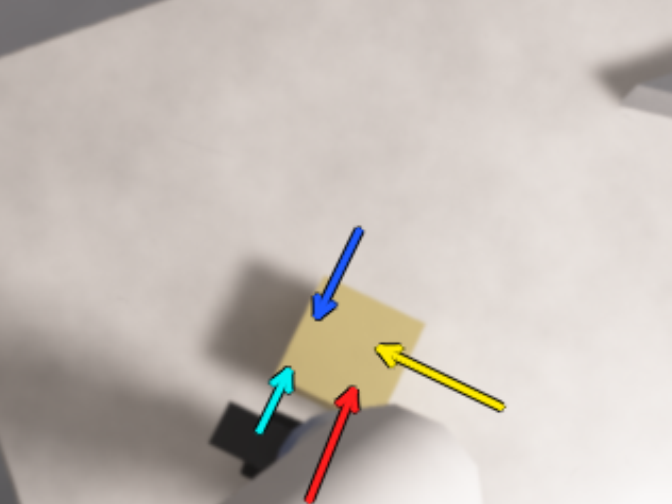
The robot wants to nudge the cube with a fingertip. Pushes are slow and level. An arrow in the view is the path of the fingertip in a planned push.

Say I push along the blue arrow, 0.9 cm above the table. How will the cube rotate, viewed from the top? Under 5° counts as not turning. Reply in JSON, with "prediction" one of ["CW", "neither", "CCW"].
{"prediction": "CCW"}
